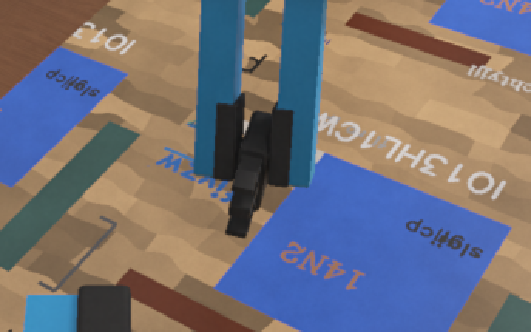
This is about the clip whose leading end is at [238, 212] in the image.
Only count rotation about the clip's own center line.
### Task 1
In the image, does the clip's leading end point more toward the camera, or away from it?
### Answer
Toward
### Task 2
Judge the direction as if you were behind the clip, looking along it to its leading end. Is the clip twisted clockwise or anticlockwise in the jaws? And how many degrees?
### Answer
Anticlockwise, 7 degrees
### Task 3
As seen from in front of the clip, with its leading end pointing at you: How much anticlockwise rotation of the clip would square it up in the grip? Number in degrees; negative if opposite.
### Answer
+7
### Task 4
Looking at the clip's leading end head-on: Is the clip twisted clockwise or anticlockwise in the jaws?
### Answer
Clockwise
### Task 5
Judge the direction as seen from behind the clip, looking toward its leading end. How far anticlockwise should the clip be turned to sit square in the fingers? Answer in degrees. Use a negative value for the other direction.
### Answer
-7
